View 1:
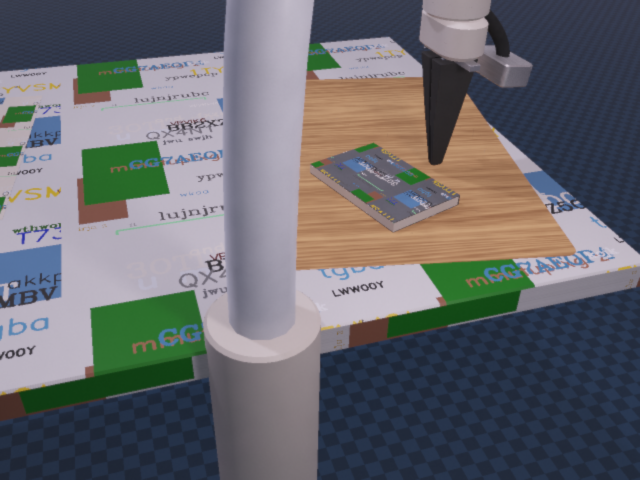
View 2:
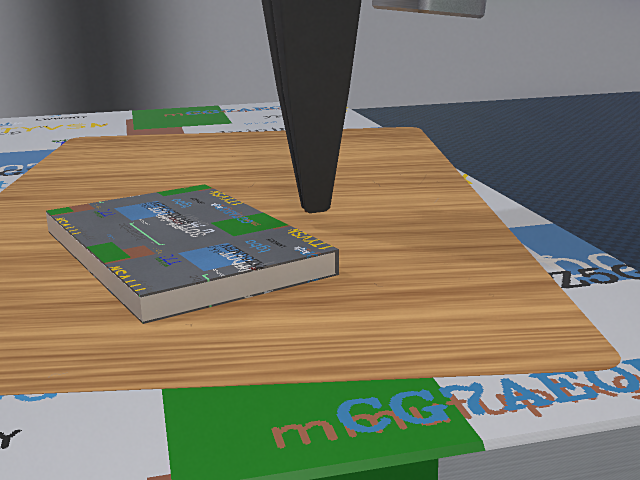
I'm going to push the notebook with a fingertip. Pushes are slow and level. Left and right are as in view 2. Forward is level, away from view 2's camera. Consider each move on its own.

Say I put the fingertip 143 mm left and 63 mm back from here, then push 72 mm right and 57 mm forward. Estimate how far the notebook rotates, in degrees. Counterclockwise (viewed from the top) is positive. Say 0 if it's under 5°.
-35

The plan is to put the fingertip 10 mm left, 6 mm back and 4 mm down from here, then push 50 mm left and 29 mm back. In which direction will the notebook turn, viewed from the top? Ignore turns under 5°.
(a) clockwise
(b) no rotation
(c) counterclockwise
b

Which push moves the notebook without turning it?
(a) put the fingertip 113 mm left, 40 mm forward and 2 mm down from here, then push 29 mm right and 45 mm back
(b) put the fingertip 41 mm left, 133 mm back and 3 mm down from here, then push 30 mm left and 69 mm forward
(a)

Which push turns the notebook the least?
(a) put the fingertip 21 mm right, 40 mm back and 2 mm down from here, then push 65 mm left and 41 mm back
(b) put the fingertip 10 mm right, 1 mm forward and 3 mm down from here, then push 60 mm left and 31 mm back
(b)

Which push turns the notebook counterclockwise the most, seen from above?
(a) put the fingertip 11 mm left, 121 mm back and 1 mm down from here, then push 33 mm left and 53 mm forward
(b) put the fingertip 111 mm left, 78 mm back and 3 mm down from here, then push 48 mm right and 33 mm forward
(b)

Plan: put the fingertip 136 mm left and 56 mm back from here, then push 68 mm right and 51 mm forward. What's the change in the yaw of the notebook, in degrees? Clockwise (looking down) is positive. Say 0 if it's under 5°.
36

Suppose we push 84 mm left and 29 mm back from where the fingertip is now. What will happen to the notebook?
It slides, and turns counterclockwise by about 25° (seen from above).

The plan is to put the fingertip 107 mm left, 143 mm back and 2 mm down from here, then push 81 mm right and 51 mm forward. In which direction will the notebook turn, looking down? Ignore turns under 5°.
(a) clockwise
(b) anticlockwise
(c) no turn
b

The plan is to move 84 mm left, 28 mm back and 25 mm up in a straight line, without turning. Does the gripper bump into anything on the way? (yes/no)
no

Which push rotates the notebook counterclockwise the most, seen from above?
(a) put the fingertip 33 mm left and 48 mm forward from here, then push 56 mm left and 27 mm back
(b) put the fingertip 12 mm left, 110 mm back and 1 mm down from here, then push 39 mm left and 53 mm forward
(a)

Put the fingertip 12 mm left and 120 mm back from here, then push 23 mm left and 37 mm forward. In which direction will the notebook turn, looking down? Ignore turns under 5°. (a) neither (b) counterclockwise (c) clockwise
a

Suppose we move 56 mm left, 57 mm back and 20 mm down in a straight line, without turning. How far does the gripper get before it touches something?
About 24 mm
